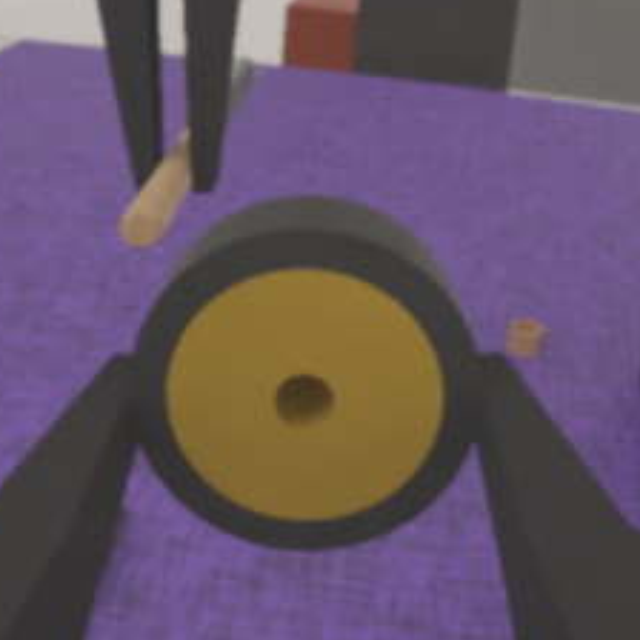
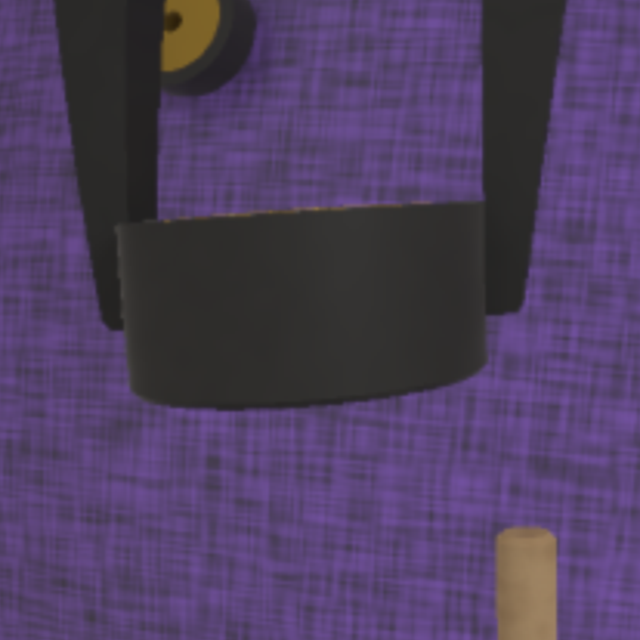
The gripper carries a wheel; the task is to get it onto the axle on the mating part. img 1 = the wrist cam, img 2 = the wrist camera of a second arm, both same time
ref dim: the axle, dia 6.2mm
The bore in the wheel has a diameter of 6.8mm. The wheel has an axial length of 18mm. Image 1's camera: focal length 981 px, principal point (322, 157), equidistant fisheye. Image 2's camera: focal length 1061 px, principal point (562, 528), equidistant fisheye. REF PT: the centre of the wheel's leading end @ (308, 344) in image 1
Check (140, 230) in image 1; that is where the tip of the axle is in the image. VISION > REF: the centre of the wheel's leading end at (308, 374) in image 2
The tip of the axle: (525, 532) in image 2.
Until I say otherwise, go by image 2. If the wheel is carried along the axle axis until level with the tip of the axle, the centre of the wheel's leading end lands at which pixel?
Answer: (314, 509)
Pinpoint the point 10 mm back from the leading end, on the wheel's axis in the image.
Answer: (303, 285)
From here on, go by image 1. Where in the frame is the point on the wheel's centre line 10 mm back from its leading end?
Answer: (306, 373)
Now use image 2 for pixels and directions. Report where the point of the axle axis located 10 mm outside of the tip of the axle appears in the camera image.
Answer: (525, 435)
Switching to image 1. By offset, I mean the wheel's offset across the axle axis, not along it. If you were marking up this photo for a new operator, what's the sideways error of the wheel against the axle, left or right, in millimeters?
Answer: Right, 26.6 mm
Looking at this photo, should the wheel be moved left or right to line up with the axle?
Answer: It should be moved left.
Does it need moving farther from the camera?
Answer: No.
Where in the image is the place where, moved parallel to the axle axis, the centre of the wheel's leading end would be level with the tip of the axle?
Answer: (312, 300)
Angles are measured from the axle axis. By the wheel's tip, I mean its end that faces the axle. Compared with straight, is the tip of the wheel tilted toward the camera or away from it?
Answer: The tip is tilted 4° away from the camera.
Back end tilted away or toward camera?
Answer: toward
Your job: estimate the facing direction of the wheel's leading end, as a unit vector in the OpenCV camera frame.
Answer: [0.01, -0.17, 0.99]
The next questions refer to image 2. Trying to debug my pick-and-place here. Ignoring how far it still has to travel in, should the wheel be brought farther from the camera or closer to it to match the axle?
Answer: Closer
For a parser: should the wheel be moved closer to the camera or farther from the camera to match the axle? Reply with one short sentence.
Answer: It should be moved closer to the camera.
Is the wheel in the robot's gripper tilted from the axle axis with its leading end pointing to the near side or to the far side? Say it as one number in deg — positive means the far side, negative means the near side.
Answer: 4
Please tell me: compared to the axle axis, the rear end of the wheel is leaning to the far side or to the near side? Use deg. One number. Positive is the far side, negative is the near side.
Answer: -4
